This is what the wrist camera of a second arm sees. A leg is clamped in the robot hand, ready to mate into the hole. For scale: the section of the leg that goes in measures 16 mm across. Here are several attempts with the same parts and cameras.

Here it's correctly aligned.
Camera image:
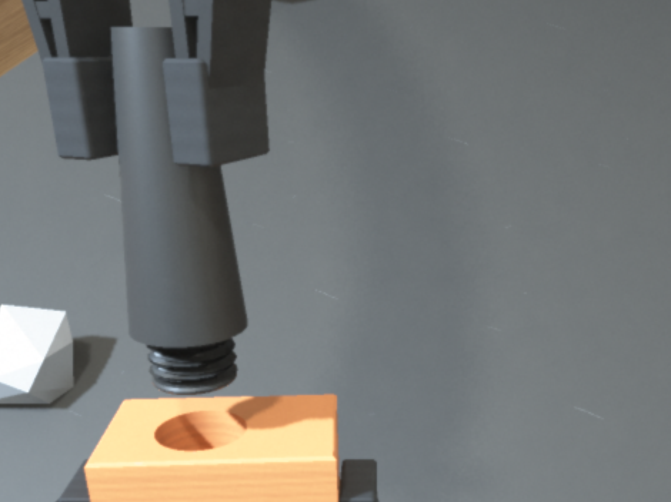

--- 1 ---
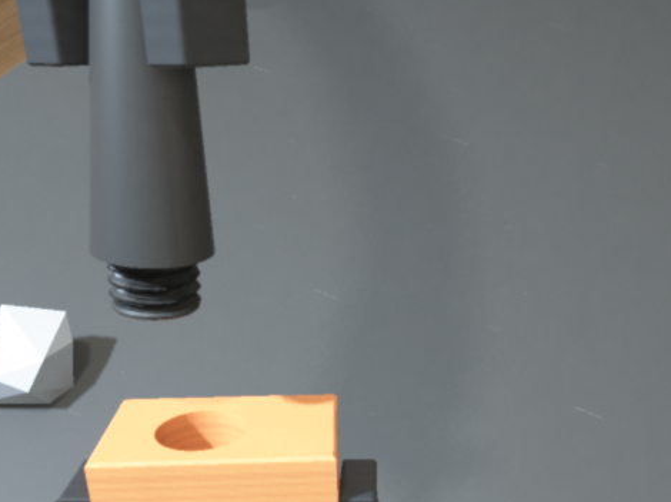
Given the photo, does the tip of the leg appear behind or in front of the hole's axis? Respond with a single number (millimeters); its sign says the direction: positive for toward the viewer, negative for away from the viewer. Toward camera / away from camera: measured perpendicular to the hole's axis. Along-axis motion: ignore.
-3

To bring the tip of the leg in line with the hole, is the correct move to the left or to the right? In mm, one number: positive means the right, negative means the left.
5

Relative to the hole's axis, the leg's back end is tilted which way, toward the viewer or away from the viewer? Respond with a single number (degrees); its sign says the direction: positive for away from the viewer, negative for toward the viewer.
-3
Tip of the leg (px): (156, 306)
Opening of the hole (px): (201, 429)

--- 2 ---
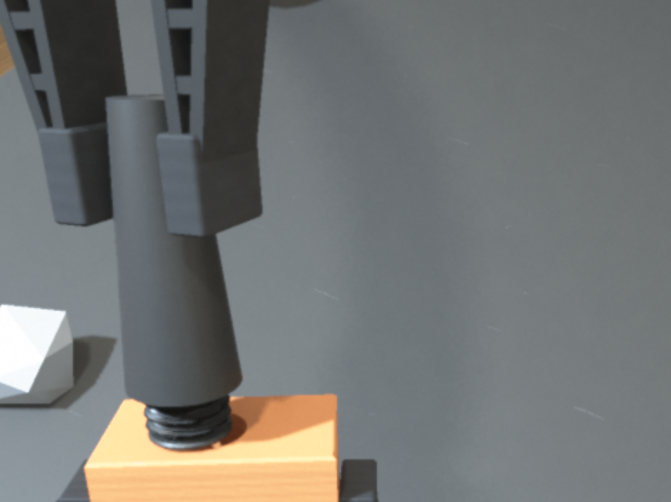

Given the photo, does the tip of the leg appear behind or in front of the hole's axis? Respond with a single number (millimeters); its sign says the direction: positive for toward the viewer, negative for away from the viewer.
2

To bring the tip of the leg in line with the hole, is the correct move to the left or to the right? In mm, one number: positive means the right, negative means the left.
2

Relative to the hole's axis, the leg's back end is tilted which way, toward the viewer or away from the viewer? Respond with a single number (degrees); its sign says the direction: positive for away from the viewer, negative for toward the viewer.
0
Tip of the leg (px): (190, 432)
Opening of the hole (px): (201, 429)

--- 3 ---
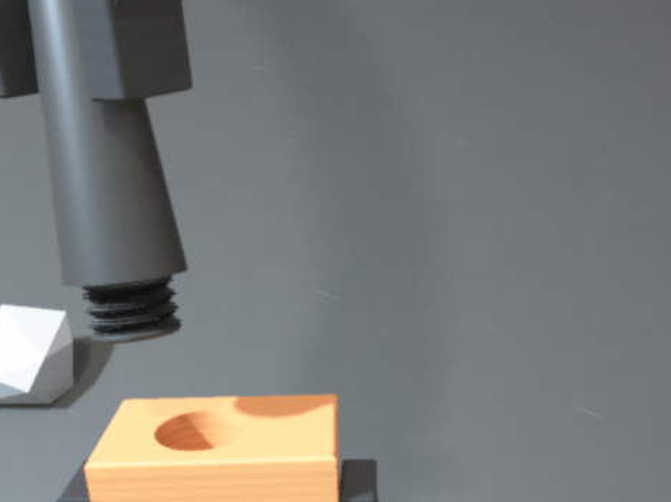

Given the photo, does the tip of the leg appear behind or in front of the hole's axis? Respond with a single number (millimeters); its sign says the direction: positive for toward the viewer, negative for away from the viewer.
0

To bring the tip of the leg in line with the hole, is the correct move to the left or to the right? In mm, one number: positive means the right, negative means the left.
9

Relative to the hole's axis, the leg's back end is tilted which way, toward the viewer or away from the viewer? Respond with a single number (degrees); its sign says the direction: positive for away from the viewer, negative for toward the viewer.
10
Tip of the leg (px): (137, 334)
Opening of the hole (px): (201, 429)

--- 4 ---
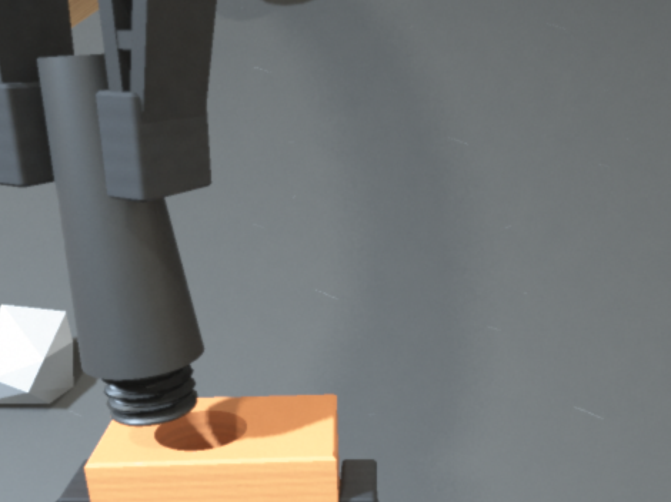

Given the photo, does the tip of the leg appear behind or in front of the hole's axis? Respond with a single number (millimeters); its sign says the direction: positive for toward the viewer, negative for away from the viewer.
3

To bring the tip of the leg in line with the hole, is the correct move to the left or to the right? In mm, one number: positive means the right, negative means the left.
8

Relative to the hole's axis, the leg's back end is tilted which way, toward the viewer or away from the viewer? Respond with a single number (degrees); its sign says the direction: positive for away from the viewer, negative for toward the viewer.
1
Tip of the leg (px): (155, 409)
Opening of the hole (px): (201, 429)

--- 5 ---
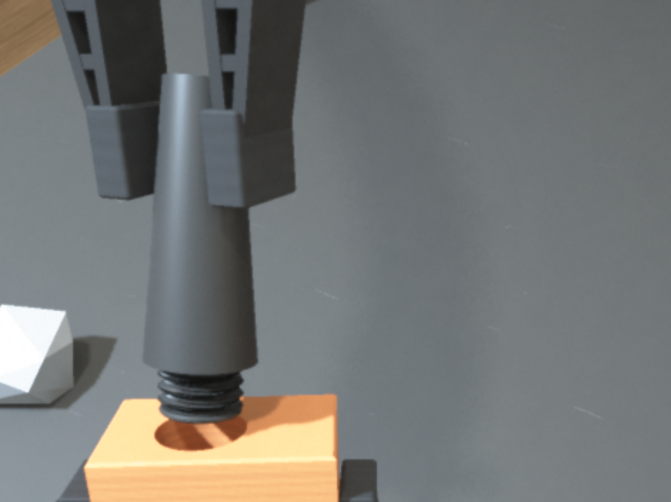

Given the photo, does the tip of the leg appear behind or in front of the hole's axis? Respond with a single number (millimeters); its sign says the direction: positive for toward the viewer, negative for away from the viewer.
-1

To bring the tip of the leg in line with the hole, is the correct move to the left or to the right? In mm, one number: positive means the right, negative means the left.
0

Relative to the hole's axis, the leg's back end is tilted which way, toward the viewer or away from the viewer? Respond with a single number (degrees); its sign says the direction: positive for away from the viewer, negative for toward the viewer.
6
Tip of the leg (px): (200, 411)
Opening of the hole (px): (201, 429)
